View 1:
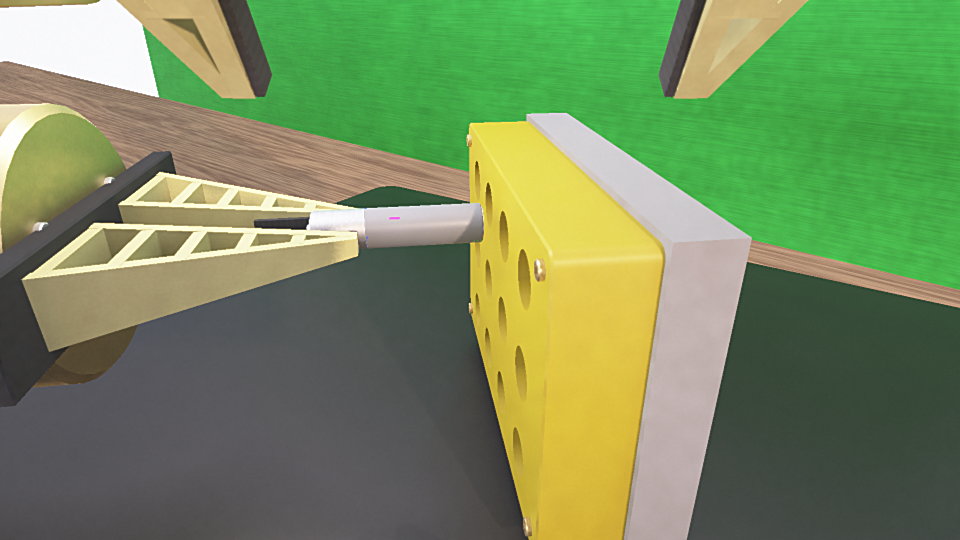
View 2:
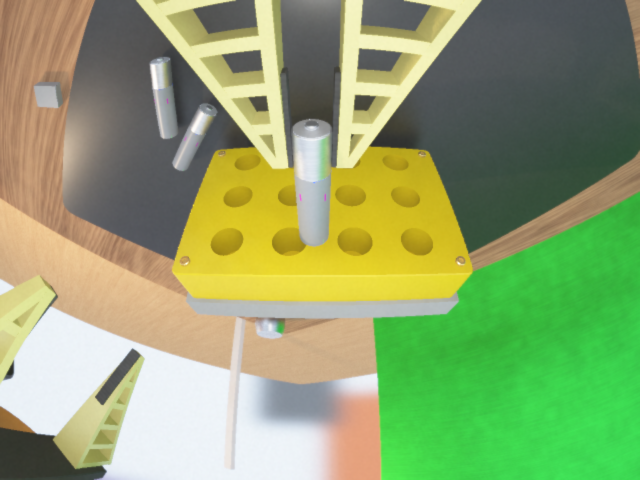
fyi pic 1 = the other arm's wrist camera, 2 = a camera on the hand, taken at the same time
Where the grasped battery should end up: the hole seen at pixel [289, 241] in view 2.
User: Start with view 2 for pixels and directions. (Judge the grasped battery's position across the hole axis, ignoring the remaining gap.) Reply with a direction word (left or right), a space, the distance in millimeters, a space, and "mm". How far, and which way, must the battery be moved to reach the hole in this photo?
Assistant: left 9.3 mm
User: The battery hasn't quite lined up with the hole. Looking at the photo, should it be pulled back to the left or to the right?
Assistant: It should be pulled back to the left.
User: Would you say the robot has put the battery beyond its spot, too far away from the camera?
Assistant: No
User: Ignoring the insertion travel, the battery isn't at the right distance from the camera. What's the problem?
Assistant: It's too close to the camera.
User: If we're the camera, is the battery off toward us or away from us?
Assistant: toward us
